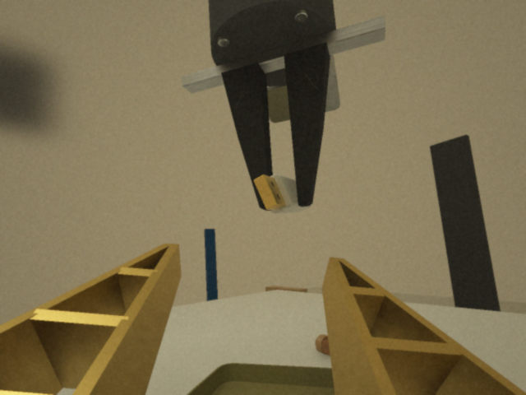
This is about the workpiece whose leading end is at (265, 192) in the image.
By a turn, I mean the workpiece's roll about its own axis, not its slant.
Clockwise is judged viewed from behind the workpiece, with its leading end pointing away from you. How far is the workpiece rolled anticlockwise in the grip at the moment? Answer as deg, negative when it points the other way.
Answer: -18.8
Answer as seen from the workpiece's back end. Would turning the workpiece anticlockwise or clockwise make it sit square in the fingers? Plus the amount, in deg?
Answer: 18.8° anticlockwise
